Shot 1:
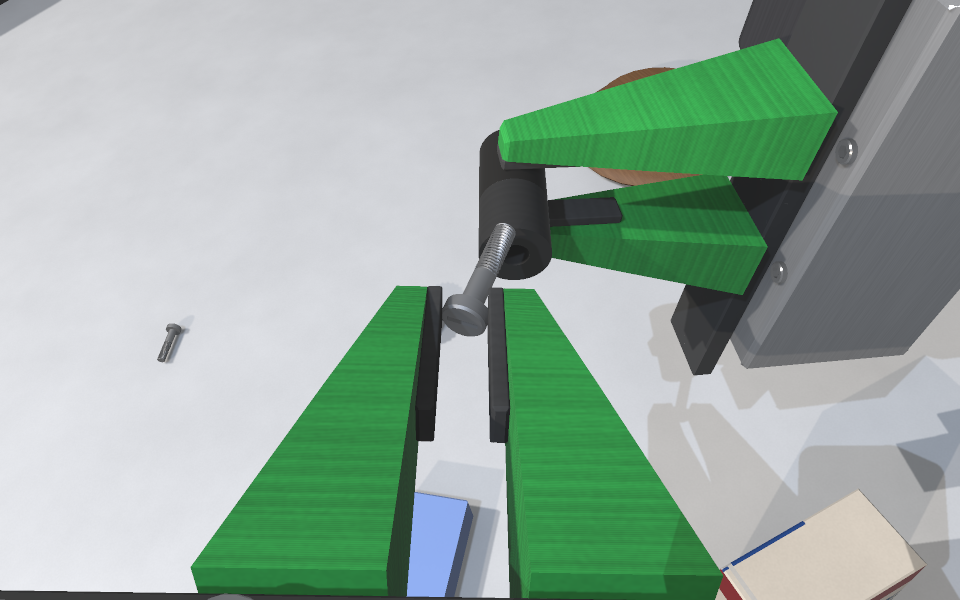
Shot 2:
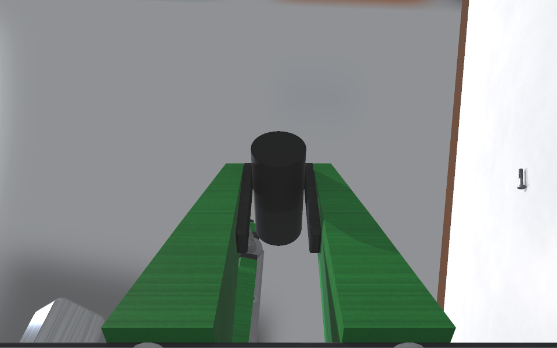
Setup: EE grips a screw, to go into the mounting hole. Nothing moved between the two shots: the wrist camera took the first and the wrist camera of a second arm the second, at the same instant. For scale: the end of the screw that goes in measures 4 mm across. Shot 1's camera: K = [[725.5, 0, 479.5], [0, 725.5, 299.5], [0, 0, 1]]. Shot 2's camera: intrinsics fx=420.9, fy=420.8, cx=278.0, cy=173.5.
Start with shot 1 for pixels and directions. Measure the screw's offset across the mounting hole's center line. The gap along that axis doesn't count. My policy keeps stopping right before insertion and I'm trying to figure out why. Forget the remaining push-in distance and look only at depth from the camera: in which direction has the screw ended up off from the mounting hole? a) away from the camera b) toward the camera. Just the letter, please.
b
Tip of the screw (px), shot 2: (244, 229)
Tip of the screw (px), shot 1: (505, 230)
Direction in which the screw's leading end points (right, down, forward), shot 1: [0.34, -0.73, 0.59]
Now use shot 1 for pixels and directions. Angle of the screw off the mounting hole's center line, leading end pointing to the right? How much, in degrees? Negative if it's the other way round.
20
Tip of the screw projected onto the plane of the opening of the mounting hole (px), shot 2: (243, 219)
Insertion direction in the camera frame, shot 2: [0.00, -0.73, -0.68]
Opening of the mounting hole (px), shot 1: (515, 255)
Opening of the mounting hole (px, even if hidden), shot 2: (278, 227)
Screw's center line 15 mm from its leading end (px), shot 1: (476, 292)
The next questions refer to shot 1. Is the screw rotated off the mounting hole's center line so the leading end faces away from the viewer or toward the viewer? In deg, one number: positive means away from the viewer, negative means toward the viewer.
-1
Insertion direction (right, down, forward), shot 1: [0.00, -0.75, 0.66]
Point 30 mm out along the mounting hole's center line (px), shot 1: (520, 386)
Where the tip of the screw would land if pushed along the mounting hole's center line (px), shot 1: (505, 212)
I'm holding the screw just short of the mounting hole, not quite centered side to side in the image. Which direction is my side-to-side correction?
Rightward.
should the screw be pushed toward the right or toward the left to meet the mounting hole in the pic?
toward the right
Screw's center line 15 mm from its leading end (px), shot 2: (250, 244)
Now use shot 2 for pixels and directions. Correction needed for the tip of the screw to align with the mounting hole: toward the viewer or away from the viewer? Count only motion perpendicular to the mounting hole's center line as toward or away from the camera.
Toward
